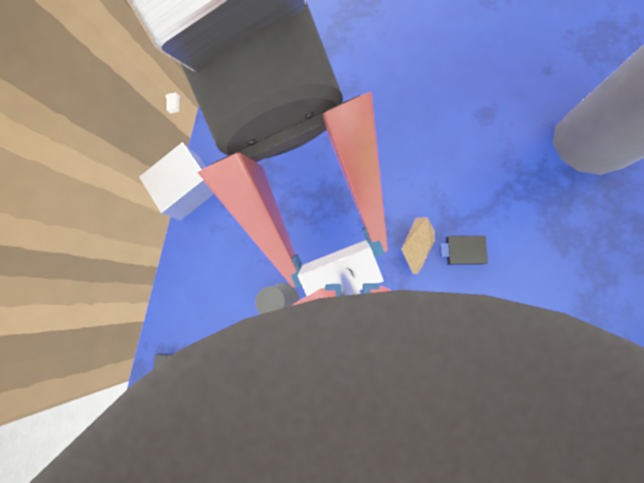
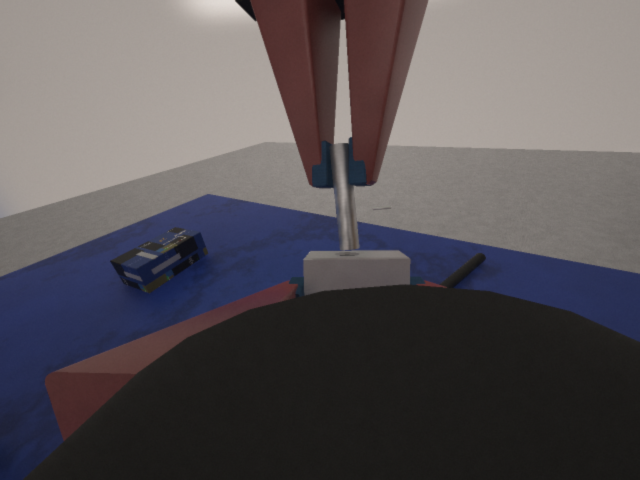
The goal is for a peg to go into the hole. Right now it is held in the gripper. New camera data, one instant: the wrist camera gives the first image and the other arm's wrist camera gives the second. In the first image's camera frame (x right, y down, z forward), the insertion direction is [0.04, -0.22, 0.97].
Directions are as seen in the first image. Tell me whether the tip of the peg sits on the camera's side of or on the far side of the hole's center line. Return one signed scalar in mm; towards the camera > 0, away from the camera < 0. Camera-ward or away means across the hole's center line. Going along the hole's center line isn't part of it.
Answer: 1.5
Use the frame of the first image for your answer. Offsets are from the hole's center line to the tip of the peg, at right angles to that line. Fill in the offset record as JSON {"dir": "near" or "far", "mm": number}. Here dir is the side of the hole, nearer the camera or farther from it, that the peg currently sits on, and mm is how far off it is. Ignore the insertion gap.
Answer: {"dir": "near", "mm": 1.5}
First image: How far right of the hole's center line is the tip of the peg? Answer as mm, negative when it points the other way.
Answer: -1.6
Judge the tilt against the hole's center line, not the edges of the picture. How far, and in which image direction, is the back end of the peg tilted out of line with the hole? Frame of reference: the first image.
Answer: 5° to the right
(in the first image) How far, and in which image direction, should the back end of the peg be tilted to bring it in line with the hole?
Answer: 5° to the left
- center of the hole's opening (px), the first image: (346, 275)
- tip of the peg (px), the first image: (343, 275)
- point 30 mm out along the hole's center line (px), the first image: (348, 298)
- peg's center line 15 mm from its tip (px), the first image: (346, 284)
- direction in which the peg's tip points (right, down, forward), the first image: [-0.06, -0.22, 0.97]
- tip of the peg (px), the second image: (349, 248)
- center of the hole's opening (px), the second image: (347, 254)
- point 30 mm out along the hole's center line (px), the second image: (346, 182)
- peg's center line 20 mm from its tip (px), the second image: (345, 201)
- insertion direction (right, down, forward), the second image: [0.02, 0.99, 0.13]
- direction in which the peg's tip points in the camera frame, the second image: [0.11, 0.99, 0.09]
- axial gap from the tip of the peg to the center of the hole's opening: 2.5 mm
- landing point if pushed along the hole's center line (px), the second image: (349, 254)
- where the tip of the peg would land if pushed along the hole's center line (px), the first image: (342, 273)
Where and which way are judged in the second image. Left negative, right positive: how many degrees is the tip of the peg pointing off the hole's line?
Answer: 5°
